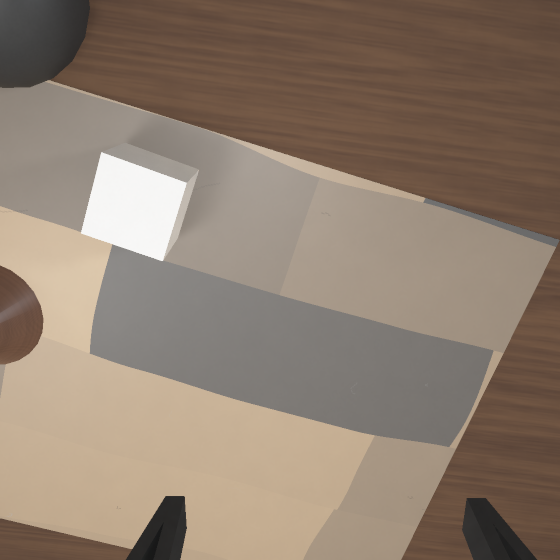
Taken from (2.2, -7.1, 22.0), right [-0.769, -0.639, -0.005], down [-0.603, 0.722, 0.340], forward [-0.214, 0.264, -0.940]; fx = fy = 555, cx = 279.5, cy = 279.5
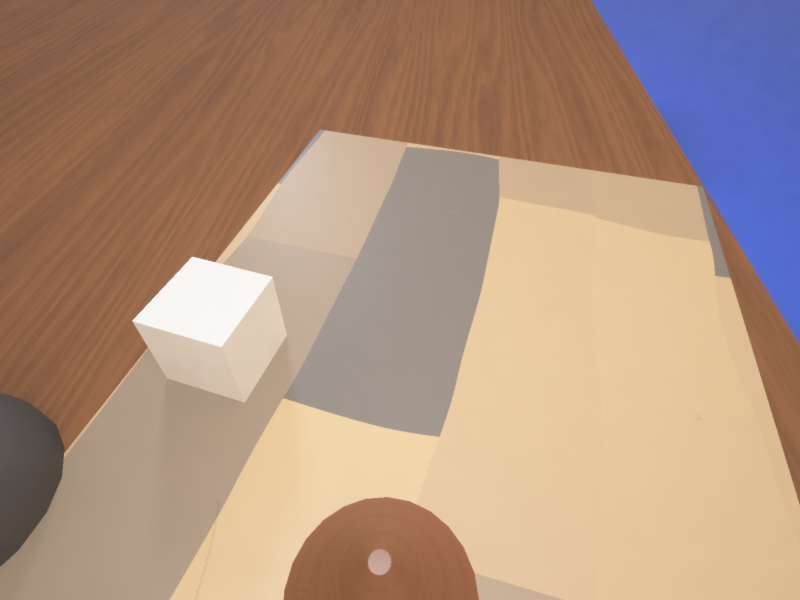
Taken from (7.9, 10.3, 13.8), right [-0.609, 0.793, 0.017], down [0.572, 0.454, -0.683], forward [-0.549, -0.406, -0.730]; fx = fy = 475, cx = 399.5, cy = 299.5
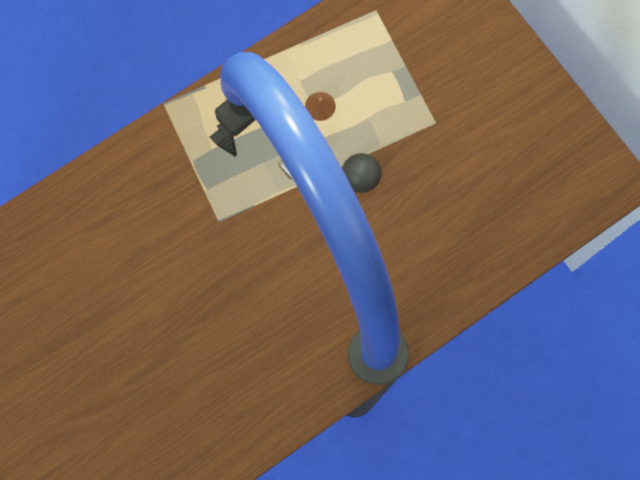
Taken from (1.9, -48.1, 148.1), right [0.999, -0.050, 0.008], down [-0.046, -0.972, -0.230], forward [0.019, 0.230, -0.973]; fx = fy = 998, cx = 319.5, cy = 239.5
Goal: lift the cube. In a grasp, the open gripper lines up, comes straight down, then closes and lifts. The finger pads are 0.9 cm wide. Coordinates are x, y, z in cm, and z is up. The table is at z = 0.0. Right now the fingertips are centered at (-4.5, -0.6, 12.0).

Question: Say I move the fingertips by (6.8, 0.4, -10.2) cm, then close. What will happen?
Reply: It's held firmly, and lifts cleanly.

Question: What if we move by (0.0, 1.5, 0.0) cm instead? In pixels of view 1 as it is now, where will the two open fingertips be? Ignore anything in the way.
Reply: (148, 550) and (418, 552)

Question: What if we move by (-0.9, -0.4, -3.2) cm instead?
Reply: (238, 434) and (461, 435)

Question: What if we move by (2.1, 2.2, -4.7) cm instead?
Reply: (114, 408) and (318, 409)

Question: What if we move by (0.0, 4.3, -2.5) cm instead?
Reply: (110, 541) and (328, 542)
